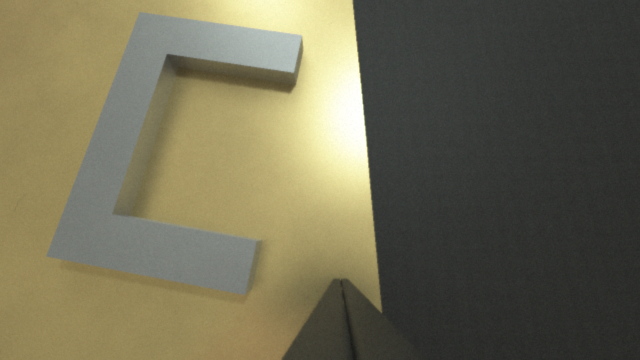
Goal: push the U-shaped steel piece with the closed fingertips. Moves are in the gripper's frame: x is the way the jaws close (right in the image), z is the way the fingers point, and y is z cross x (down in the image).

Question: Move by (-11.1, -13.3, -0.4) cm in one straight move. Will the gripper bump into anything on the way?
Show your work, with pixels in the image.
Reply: Path of the gripper's tip: (340, 289) to (123, 40)
Height above the table: 0.5 cm to 4.9 cm
Nothing is in the way.
Answer: No.
